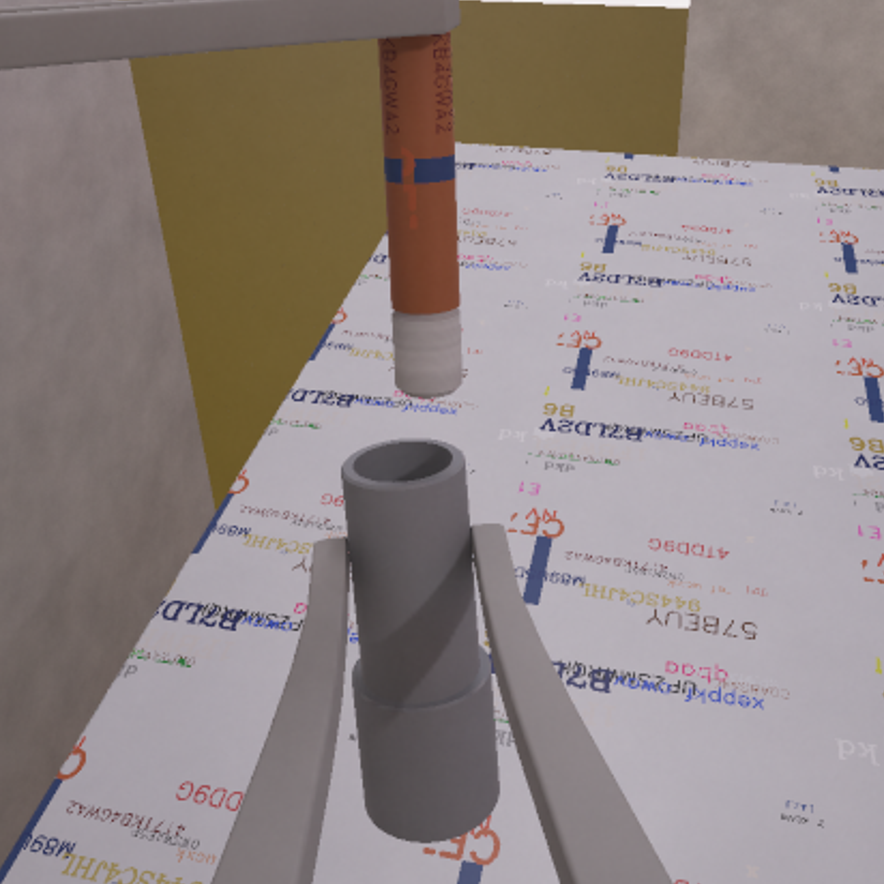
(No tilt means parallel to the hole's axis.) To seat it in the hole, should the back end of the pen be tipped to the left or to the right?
left

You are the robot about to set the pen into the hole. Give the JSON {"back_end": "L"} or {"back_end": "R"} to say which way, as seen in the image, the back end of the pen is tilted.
{"back_end": "R"}

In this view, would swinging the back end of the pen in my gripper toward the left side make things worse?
No

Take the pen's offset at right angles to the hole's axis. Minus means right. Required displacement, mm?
4.3 mm
